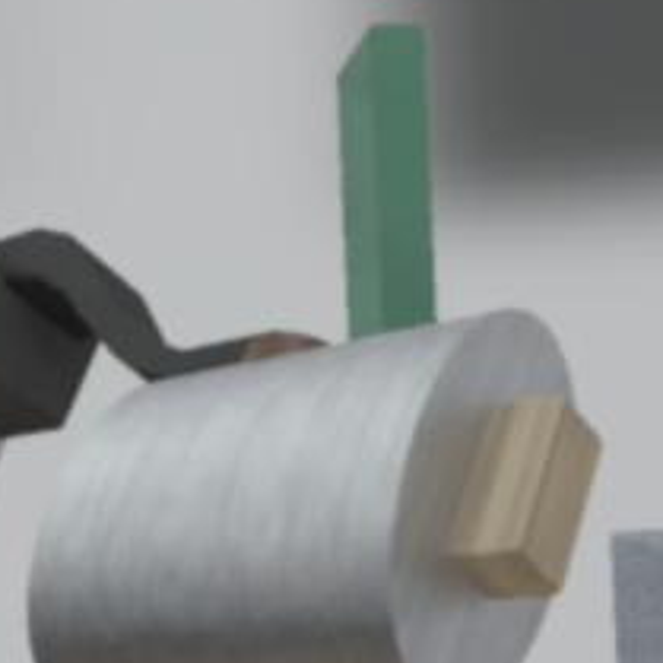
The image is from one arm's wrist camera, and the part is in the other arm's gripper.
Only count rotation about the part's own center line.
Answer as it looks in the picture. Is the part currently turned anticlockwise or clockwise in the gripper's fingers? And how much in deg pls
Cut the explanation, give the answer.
Clockwise, 4°
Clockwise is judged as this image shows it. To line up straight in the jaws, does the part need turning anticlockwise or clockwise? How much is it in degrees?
Anticlockwise, 4°
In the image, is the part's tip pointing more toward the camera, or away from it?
Toward
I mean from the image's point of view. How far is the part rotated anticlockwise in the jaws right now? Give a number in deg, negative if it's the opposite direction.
-4
